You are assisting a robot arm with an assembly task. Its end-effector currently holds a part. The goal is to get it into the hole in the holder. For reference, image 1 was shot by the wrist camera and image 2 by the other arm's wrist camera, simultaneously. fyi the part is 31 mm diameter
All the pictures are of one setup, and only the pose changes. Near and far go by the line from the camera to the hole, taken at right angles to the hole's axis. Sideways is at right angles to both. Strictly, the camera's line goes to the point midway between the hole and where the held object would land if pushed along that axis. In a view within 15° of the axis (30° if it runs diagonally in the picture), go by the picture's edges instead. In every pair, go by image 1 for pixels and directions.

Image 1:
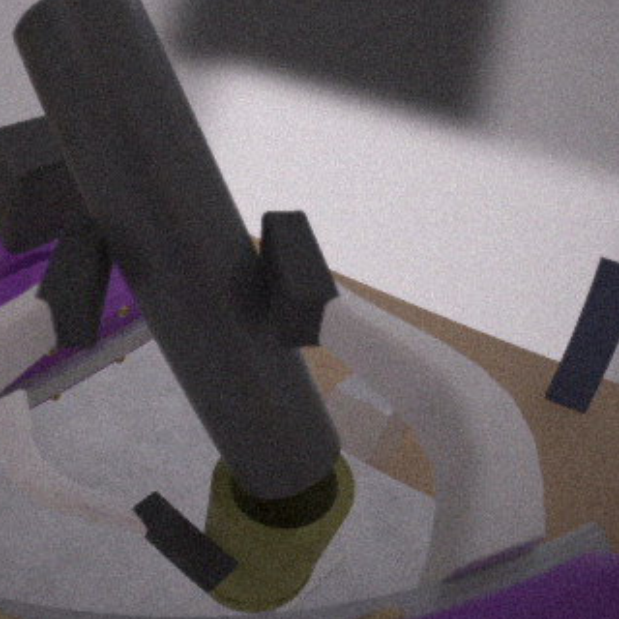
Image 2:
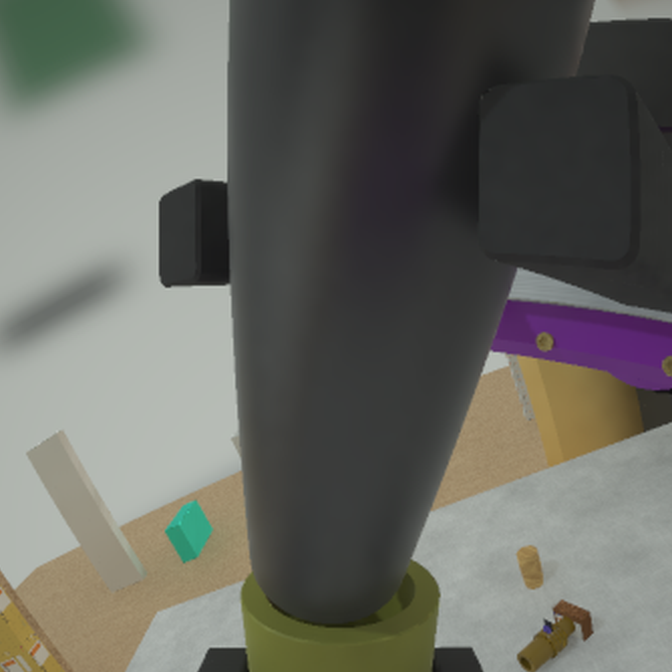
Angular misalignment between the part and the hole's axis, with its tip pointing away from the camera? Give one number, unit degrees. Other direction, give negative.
-6.6
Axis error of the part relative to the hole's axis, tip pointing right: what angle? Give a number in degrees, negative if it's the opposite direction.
31.4
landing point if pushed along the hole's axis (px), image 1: (285, 474)

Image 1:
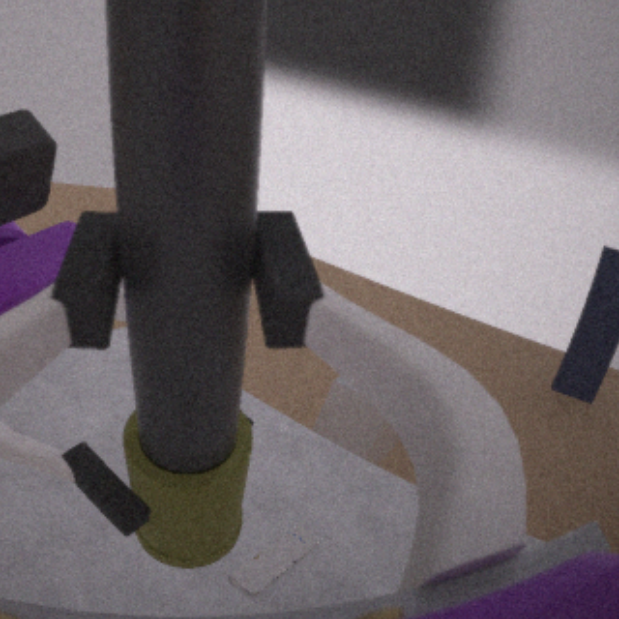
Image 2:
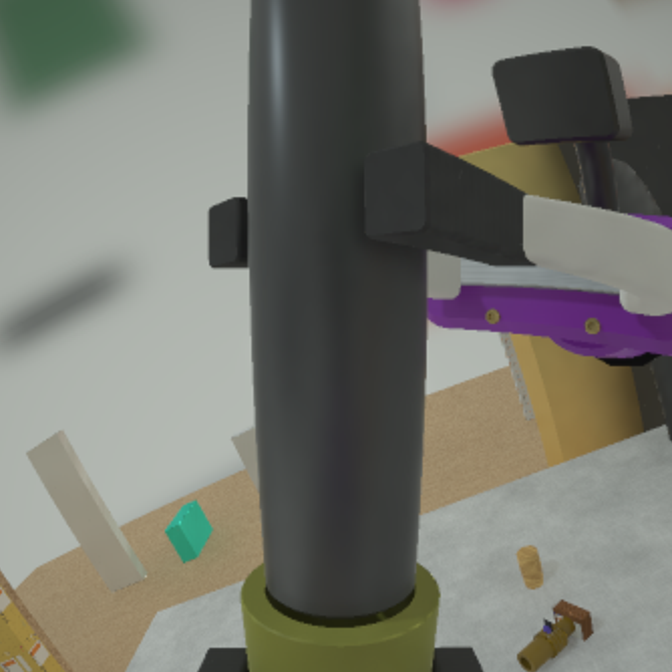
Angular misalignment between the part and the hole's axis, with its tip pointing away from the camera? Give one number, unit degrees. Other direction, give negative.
0.0
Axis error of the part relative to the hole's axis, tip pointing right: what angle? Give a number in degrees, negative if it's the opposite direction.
0.1
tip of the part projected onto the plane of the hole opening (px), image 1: (188, 435)

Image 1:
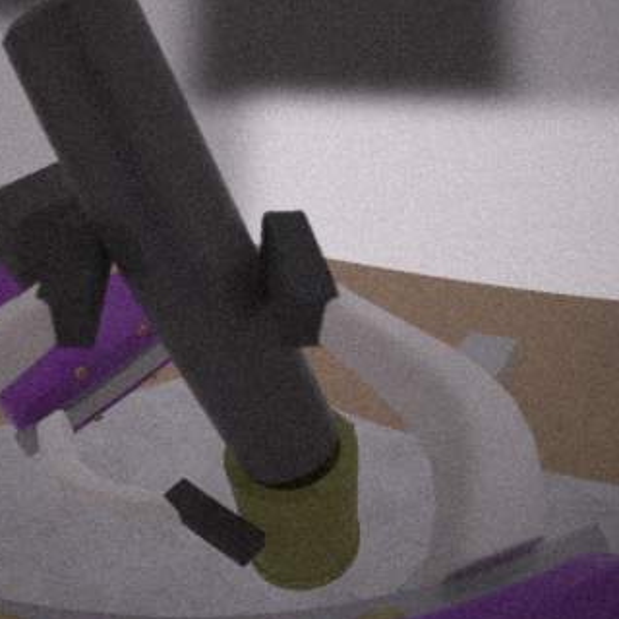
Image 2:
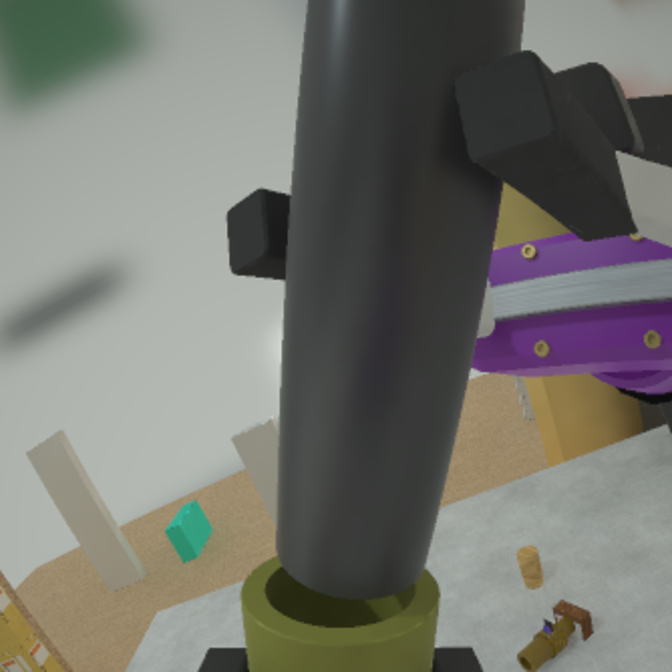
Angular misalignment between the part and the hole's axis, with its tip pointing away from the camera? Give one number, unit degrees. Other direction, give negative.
-5.0
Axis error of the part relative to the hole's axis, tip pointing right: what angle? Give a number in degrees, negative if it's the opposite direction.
13.3
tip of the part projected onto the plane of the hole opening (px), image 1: (291, 456)

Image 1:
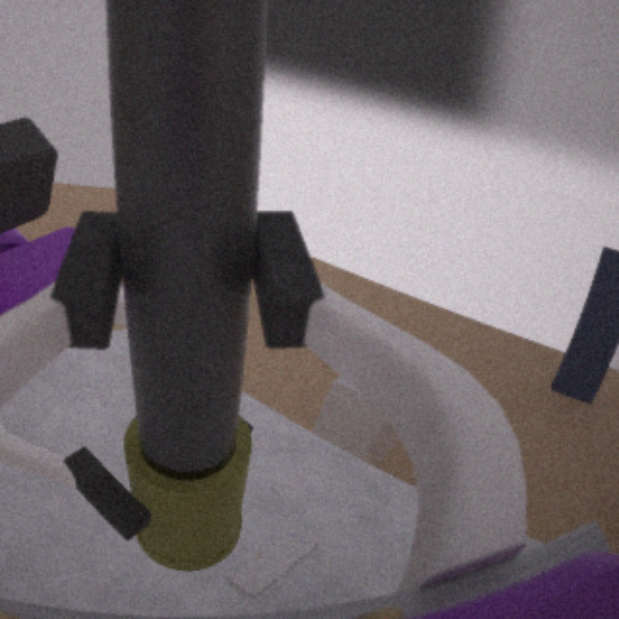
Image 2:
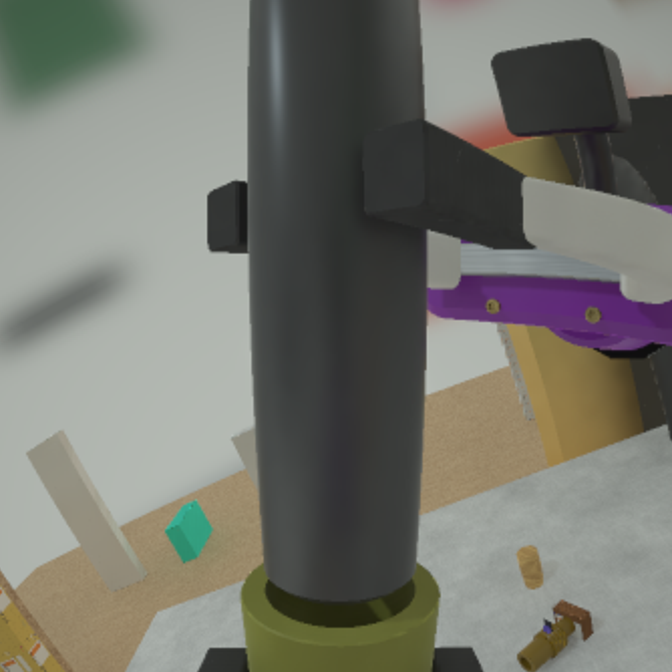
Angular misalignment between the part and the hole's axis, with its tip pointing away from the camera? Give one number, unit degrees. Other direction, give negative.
0.0
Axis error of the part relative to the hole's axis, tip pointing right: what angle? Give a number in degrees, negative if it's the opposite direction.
0.0
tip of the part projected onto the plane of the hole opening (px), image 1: (187, 441)

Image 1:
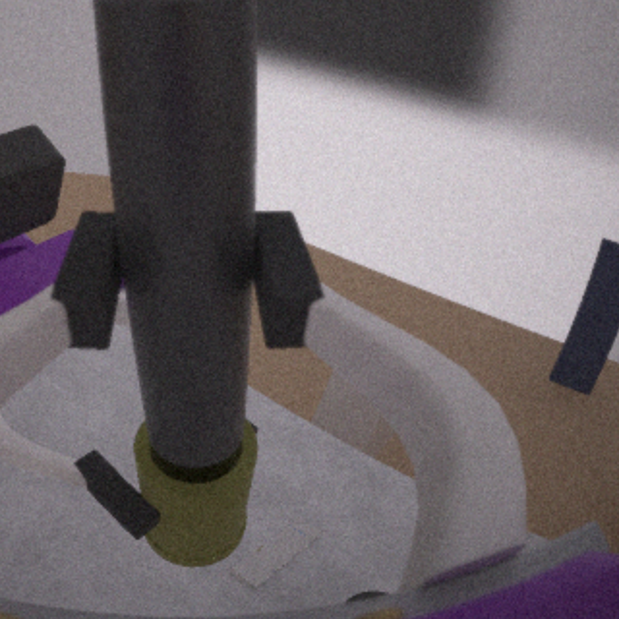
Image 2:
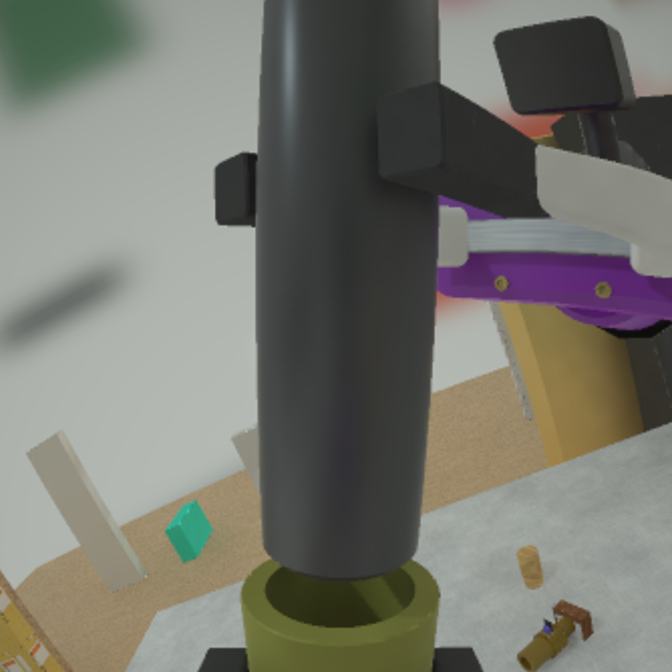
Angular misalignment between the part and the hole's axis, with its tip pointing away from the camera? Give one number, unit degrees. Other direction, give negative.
0.2
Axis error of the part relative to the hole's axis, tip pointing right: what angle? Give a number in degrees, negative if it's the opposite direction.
2.1
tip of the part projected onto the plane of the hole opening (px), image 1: (195, 444)
